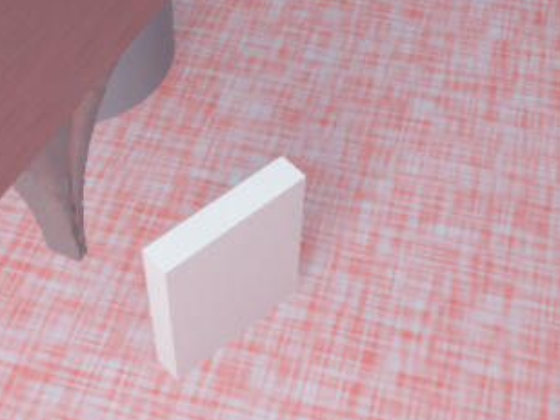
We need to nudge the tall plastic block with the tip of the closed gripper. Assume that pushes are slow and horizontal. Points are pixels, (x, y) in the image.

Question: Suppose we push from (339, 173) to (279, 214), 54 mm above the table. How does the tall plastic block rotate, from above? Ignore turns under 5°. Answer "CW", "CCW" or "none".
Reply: none
